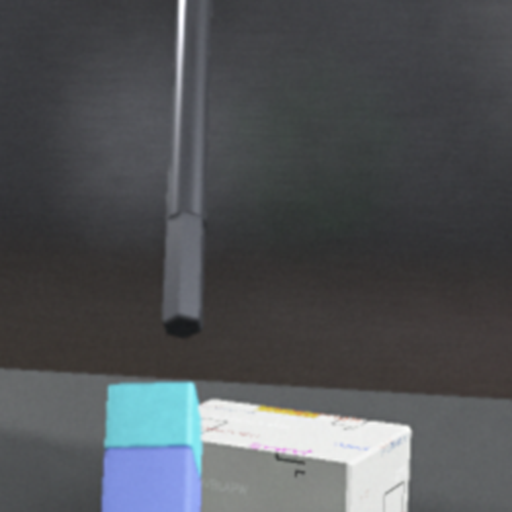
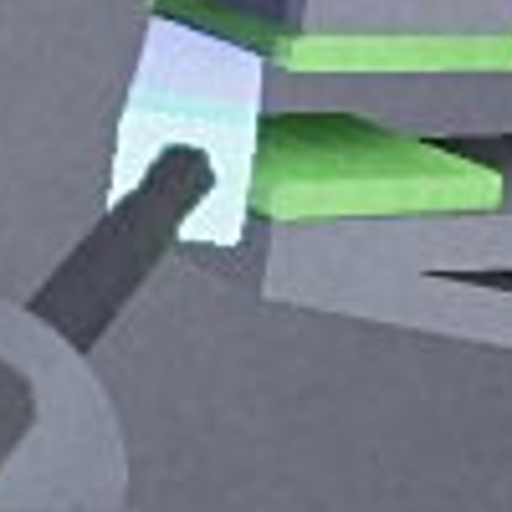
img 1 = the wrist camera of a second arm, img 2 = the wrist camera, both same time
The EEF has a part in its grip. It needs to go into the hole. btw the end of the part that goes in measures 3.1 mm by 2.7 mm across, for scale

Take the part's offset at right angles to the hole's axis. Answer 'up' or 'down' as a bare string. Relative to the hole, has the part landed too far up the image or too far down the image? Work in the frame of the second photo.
up
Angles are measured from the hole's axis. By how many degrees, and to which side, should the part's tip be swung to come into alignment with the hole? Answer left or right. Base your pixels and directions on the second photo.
8 degrees, left
